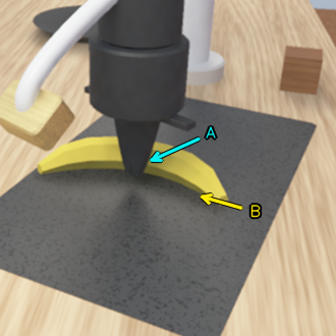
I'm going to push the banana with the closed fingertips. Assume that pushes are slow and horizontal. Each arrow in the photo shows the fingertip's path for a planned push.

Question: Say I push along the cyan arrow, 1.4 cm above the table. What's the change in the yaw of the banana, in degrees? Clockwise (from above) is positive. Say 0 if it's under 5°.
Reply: 11
